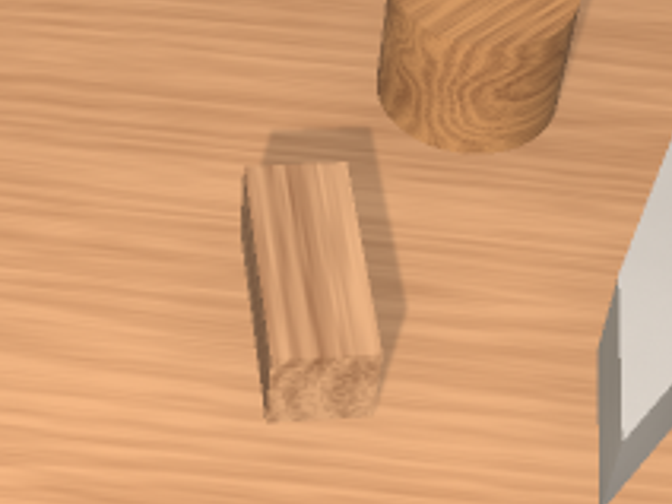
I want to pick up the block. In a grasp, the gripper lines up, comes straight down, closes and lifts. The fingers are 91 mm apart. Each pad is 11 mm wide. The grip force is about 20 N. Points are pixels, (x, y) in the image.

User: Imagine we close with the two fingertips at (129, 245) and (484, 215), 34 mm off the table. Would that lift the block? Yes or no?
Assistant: No
